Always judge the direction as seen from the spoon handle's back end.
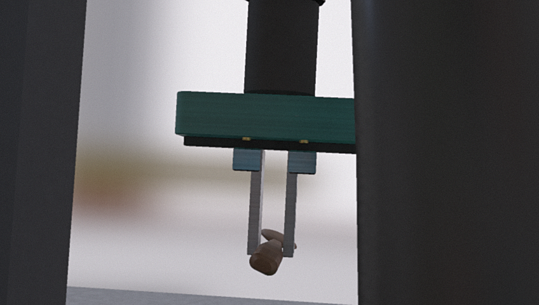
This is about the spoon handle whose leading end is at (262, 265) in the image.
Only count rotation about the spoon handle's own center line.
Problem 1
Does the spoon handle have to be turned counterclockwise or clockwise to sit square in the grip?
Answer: Clockwise
